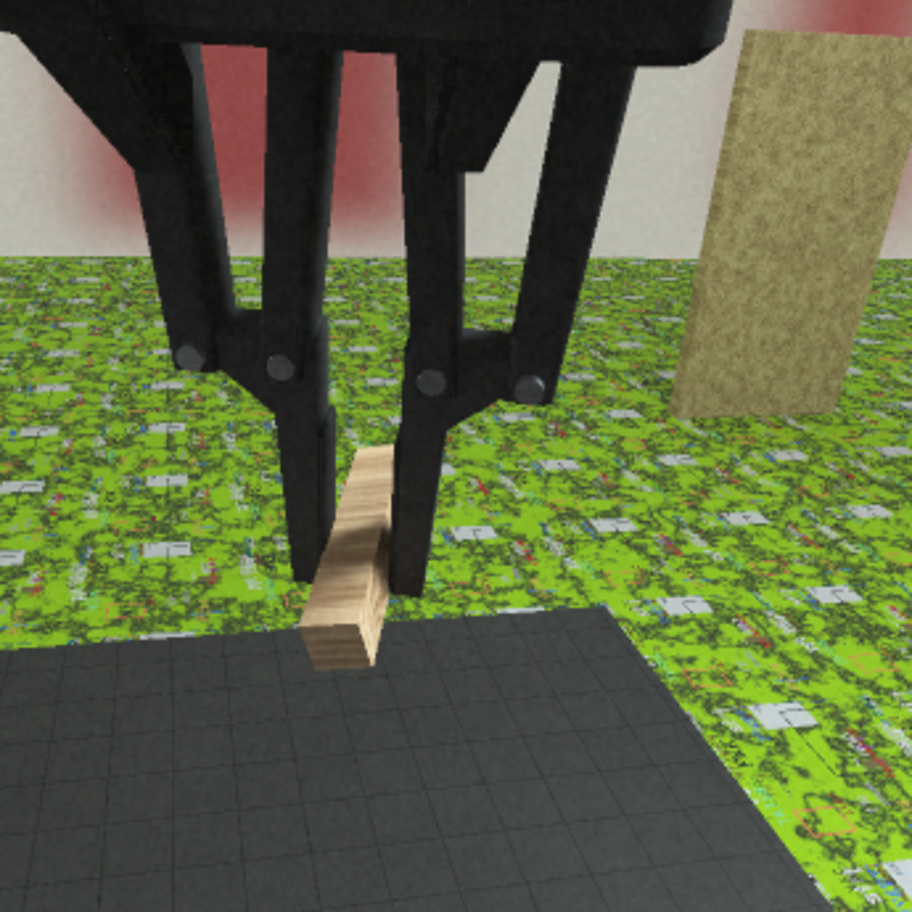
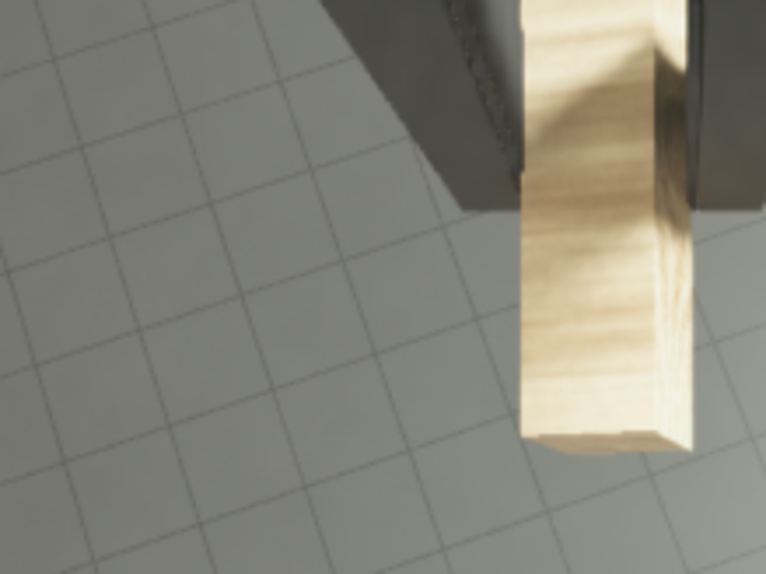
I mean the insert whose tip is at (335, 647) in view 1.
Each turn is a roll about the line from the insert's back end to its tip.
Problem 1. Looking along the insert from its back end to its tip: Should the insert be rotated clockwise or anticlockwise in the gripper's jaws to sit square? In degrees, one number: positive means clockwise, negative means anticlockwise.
-15
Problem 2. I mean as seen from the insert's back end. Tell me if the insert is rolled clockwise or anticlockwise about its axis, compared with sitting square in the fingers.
Clockwise
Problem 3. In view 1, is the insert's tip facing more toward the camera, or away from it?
Toward
